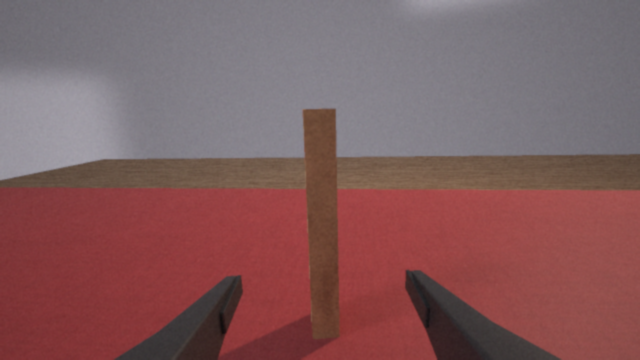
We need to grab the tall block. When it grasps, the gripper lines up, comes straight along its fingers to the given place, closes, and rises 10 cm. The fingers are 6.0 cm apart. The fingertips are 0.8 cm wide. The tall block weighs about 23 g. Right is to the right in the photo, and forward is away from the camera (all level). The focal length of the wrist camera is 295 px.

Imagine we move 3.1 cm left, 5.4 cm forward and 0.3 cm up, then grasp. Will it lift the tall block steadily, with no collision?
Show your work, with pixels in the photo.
Open fingertips: (211, 222) and (321, 218)
Their height above the table: 6.5 cm
Way in: a finger hits the tall block at (322, 234).
Answer: No.

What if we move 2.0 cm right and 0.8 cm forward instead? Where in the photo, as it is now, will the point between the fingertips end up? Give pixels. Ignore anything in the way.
(374, 268)

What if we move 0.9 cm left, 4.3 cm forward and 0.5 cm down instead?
(306, 242)

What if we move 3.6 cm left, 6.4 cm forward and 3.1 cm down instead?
(264, 268)

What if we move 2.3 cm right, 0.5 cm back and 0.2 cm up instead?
(390, 283)
